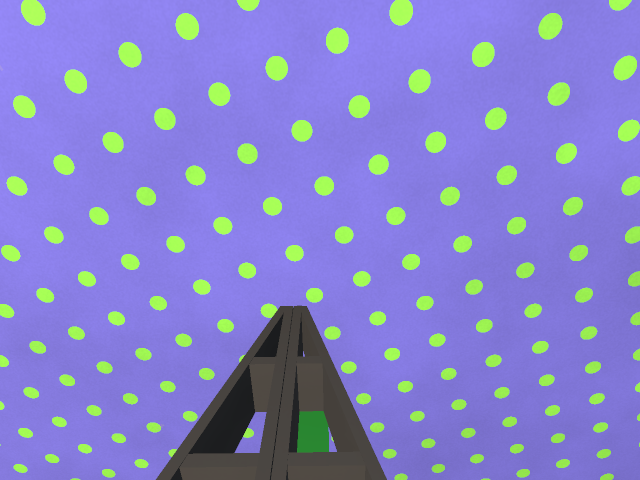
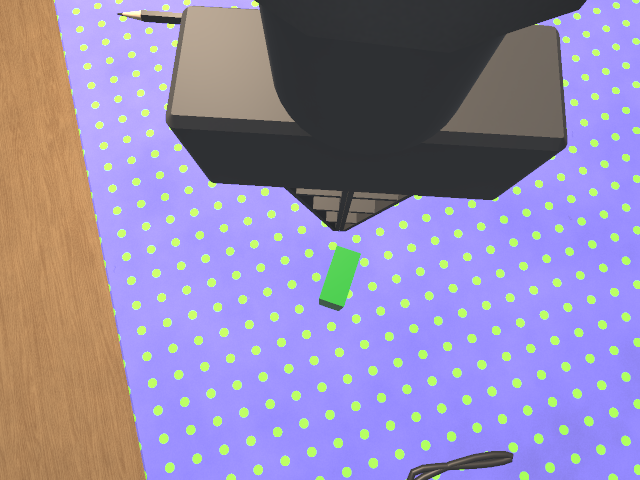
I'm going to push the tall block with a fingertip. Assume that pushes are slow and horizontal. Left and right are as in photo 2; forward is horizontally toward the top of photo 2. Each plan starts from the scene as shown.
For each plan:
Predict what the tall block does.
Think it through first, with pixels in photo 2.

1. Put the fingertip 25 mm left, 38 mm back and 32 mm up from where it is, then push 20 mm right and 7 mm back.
Center of mass: (337, 281)
Path: (301, 267) to (334, 278)
The push is 41 mm up, and the edge of the base is 7 mm past the center of mass.
Tipping takes table friction over about 0.2, and most tables have more.
Answer: It starts to tip over.

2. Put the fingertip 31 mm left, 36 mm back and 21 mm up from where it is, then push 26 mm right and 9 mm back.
Center of mass: (337, 281)
Path: (293, 266) to (334, 281)
The push is 29 mm up, and the edge of the base is 7 mm past the center of mass.
Tipping takes table friction over about 0.2, and most tables have more.
Answer: It starts to tip over.
